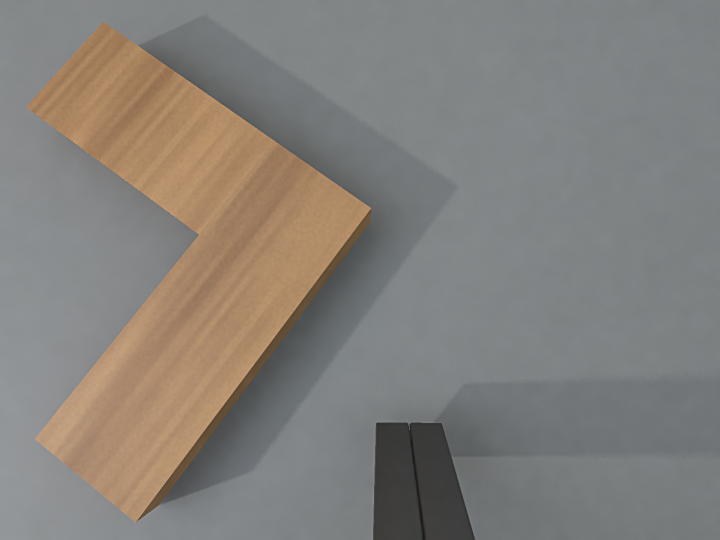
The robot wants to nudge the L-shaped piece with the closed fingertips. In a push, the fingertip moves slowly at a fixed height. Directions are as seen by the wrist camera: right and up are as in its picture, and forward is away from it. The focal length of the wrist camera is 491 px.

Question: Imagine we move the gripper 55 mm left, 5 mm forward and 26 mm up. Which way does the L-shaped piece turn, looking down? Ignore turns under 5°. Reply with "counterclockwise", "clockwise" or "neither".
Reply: clockwise
